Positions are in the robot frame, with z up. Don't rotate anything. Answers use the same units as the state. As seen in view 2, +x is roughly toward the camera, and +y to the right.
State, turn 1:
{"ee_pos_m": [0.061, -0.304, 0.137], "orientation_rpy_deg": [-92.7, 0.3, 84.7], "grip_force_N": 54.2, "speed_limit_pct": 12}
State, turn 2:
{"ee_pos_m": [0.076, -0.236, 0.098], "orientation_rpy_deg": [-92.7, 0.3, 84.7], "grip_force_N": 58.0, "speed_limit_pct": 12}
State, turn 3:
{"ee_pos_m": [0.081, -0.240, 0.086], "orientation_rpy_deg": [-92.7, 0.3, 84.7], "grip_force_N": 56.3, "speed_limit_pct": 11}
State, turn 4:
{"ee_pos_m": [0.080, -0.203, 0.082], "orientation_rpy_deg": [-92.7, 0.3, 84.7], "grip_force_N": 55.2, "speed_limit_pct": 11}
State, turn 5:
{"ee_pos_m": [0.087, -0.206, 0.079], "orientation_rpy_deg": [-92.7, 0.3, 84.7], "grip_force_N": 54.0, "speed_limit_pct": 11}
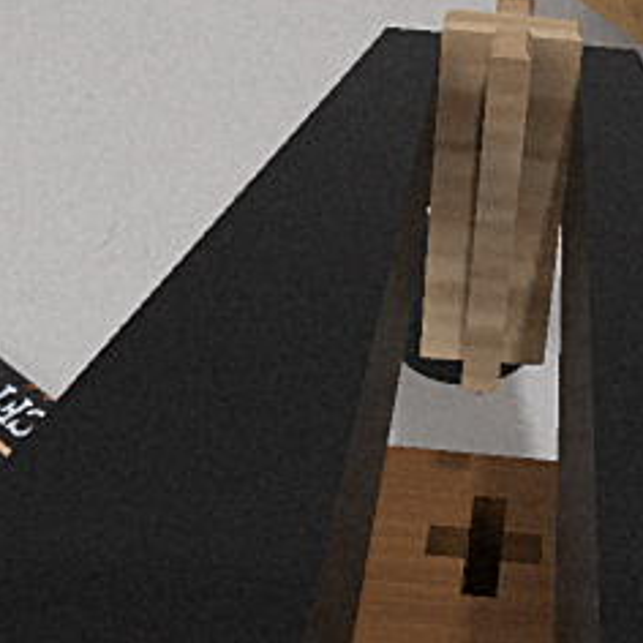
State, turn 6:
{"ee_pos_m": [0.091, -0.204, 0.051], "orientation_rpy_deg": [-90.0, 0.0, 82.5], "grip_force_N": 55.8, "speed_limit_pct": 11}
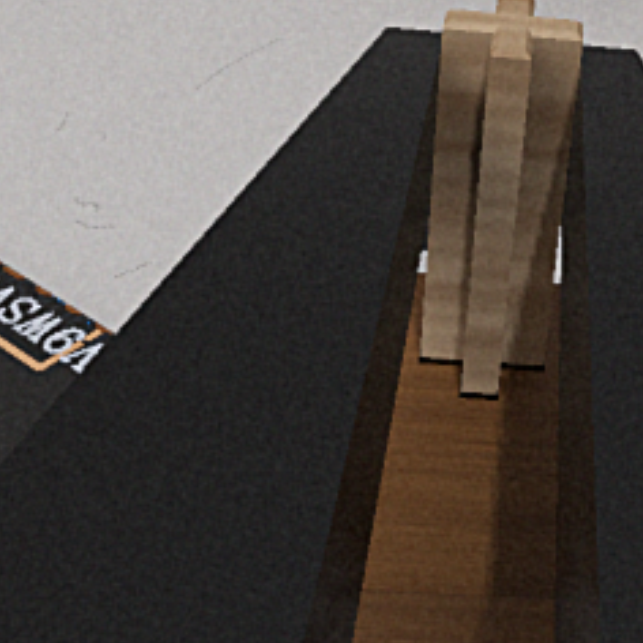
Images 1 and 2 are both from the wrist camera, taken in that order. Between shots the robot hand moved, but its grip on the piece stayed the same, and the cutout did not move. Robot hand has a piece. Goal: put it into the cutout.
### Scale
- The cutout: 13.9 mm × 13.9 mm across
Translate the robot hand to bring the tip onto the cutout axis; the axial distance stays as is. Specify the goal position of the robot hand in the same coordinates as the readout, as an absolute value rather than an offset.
[0.091, -0.204, 0.051]

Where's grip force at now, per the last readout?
55.8 N

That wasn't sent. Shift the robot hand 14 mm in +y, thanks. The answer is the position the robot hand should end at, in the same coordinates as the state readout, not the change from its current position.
[0.091, -0.190, 0.051]
